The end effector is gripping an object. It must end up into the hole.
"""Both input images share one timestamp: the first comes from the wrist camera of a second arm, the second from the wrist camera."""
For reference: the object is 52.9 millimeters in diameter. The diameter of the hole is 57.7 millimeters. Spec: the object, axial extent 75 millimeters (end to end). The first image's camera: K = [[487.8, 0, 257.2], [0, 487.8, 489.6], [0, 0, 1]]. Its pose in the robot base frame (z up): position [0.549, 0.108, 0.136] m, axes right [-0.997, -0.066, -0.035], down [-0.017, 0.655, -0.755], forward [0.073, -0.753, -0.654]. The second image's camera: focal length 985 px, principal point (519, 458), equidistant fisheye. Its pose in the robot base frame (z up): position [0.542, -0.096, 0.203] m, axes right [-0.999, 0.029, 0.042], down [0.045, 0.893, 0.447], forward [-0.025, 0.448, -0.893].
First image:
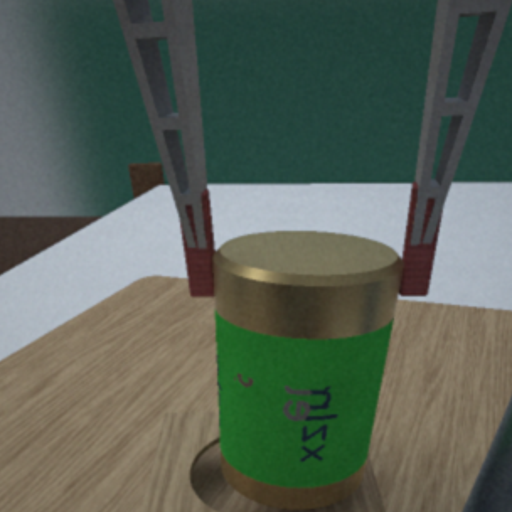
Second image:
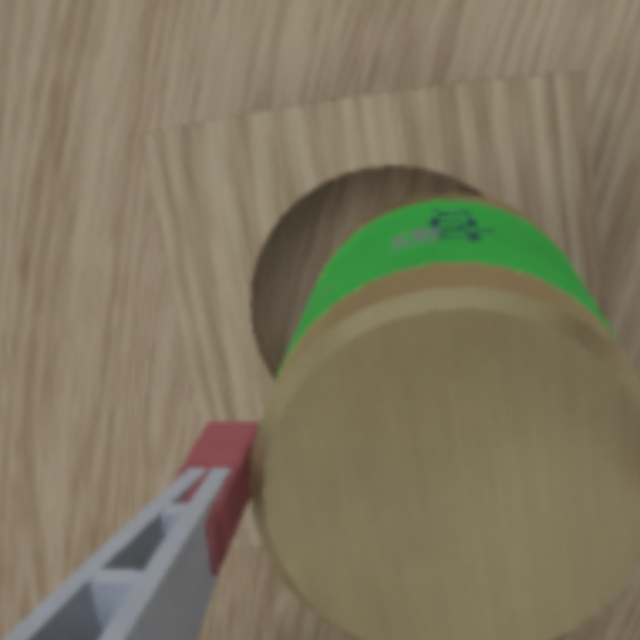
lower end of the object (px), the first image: (291, 466)
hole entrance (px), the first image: (264, 468)
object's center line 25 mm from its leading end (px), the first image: (296, 407)
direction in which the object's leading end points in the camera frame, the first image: [-0.02, 0.78, 0.63]
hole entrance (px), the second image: (394, 311)
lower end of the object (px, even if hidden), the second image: (447, 326)
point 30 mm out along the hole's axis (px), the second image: (381, 366)
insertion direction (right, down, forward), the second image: [-0.04, -0.45, 0.89]
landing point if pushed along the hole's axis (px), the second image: (448, 321)
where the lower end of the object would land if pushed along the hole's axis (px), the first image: (291, 473)

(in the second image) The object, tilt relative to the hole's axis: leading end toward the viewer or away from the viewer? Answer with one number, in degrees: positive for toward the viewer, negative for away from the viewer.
-3

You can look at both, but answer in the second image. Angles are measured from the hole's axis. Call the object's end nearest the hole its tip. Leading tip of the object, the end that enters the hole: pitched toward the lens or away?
Away

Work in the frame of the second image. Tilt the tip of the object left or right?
Right

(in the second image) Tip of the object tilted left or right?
Left

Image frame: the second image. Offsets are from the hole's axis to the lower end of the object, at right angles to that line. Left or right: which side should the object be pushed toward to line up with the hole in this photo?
left

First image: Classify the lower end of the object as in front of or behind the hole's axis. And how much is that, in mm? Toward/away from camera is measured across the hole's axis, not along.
3 mm in front
